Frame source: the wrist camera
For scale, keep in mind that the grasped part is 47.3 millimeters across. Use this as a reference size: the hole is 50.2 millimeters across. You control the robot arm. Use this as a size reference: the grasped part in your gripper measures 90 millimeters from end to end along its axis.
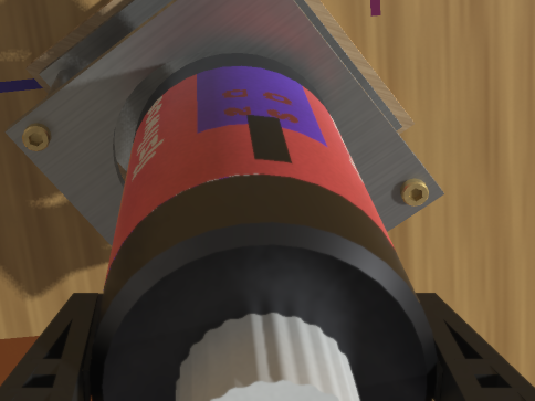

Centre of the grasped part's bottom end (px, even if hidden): (234, 145)
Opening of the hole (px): (217, 149)
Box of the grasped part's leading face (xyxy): [143, 58, 325, 228]
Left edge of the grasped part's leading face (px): (143, 152)
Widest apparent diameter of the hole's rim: 208 px
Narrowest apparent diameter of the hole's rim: 189 px
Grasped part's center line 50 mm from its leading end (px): (249, 268)
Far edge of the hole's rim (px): (224, 241)
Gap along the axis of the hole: 1.9 mm
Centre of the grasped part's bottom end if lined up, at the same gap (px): (217, 153)
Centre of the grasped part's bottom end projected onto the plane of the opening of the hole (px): (234, 142)
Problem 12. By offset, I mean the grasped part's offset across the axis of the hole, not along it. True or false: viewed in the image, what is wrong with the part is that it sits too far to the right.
True
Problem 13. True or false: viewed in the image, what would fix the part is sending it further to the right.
False
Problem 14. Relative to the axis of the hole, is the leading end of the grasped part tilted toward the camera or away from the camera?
Away
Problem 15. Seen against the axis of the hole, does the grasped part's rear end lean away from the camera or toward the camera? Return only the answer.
Toward
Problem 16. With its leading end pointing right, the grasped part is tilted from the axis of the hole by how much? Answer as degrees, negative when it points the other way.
-0.4
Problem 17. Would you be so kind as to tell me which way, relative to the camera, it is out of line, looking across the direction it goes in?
Toward the camera
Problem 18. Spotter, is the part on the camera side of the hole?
Yes
